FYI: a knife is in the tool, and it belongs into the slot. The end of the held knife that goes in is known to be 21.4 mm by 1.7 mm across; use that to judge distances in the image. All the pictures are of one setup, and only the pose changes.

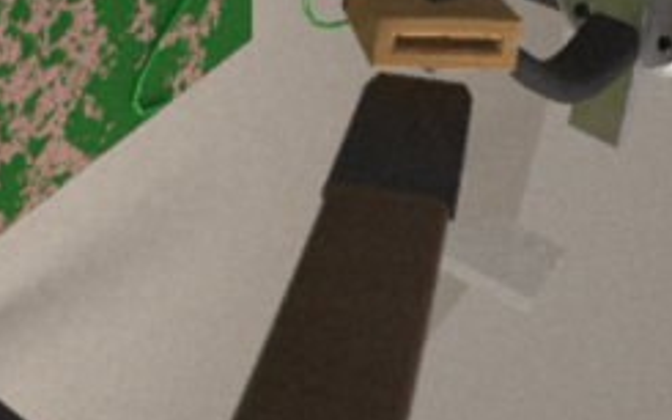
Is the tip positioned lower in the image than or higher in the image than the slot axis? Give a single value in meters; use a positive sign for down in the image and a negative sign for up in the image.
0.006
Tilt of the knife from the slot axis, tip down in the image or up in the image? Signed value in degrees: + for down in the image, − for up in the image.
0
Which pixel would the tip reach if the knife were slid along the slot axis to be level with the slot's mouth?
(417, 69)
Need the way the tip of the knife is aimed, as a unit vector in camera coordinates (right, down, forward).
[0.32, -0.44, 0.84]
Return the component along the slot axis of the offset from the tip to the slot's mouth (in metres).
0.005

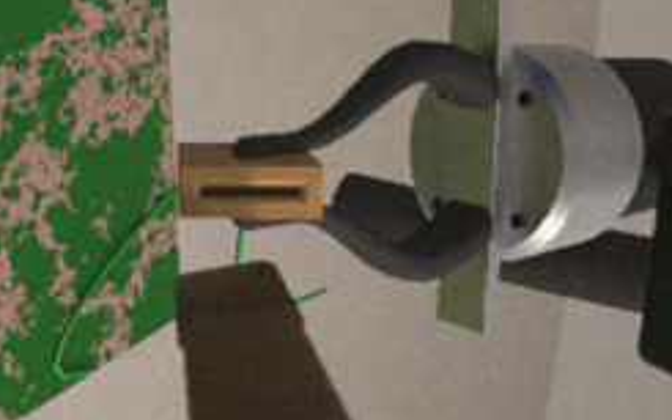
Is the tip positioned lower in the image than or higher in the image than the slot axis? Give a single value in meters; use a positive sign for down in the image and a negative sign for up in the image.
0.016
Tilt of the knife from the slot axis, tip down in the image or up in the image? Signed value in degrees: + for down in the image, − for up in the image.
2
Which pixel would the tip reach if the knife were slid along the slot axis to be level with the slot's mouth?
(222, 266)
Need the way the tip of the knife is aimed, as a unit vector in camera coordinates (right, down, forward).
[-0.03, -0.08, 1.00]
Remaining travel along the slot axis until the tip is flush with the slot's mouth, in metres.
Unclear when looking along the axis: roughly 0.000 to 0.021 m. A look from the side would help.

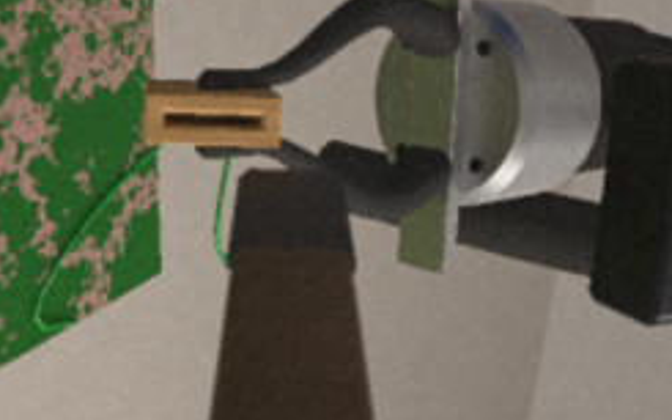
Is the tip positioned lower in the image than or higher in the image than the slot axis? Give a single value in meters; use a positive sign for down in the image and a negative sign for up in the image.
0.008
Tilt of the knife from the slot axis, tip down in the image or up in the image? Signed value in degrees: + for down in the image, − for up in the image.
-8
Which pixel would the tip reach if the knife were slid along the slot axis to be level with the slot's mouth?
(279, 156)
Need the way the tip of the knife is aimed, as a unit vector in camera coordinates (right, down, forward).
[0.09, -0.27, 0.96]
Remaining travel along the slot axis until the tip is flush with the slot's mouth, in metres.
Unclear when looking along the axis: roughly 0.015 to 0.039 m. A look from the side would help.

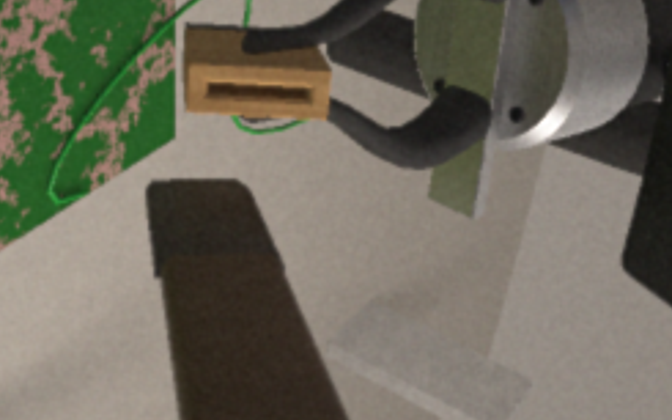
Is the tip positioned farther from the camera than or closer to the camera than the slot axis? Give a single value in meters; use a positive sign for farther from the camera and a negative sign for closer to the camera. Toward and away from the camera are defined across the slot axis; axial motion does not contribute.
0.013
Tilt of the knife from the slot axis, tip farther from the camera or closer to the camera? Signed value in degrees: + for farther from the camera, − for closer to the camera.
4
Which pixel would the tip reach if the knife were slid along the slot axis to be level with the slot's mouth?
(192, 162)
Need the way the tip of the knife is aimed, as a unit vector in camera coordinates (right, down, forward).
[-0.08, -0.25, 0.96]
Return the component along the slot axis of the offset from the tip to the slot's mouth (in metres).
0.011

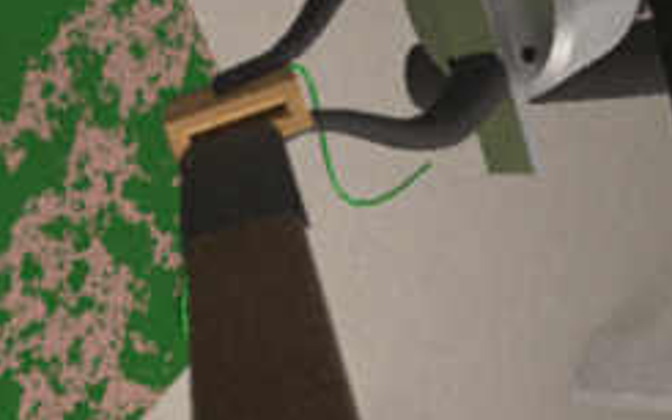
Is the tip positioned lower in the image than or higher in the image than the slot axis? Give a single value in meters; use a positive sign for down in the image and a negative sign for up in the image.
0.000
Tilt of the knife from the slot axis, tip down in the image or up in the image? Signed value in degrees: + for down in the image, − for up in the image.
-9
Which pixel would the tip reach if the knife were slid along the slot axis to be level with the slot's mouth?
(228, 125)
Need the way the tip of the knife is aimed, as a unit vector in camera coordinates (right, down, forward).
[-0.02, -0.34, 0.94]
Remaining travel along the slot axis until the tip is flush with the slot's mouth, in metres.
Unclear when looking along the axis: roughly 0.008 to 0.030 m. A look from the side would help.

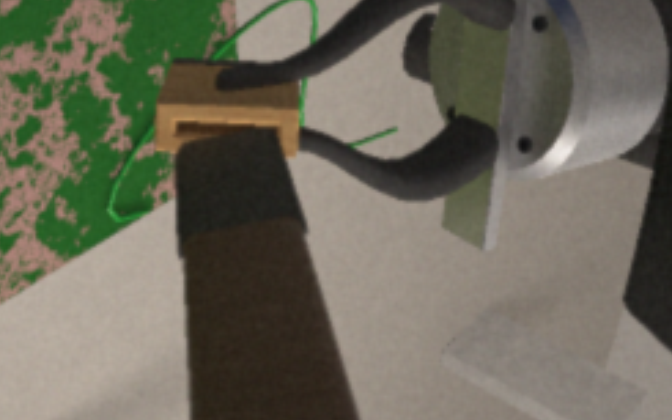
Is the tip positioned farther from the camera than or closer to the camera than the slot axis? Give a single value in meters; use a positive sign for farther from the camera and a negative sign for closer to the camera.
-0.002
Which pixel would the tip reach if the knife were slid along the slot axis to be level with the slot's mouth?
(227, 121)
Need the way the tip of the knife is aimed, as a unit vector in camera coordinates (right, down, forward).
[-0.03, -0.34, 0.94]
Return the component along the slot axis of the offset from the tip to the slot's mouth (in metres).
0.009

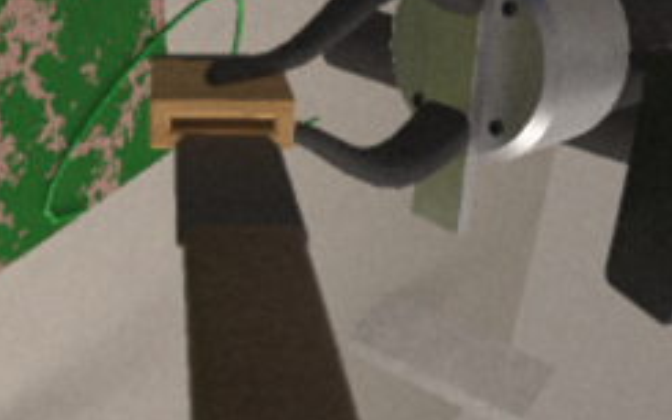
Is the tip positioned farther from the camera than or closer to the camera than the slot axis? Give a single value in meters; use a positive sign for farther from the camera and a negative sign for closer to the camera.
0.000
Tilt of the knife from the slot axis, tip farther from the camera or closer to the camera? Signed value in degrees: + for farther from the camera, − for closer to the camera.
0
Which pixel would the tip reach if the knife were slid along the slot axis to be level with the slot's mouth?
(222, 124)
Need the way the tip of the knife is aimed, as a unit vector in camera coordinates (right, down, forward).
[-0.03, -0.34, 0.94]
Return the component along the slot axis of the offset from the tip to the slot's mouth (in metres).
0.007

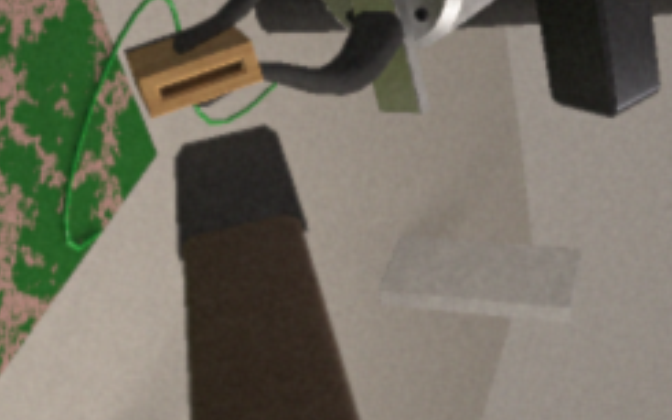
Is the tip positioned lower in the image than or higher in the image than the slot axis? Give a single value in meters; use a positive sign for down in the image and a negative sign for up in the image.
-0.001
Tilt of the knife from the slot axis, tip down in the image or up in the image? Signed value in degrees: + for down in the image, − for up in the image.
-3
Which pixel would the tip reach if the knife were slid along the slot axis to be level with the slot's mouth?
(184, 78)
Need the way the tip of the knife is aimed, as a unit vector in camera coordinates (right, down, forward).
[-0.03, -0.34, 0.94]
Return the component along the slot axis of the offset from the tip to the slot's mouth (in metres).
0.052
